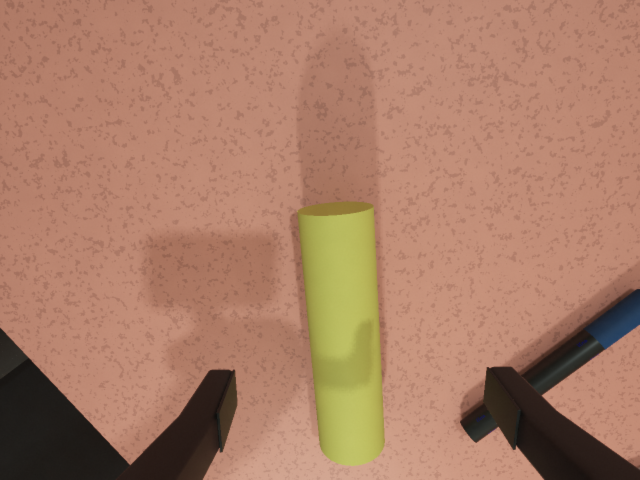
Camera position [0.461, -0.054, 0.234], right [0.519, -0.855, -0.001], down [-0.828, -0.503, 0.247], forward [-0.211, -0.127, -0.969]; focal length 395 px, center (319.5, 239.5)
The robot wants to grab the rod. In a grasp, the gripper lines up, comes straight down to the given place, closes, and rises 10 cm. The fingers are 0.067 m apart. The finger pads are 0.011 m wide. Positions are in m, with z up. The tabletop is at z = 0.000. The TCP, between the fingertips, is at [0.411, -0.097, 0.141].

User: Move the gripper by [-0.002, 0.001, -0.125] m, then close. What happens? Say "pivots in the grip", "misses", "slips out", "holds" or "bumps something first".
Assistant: holds
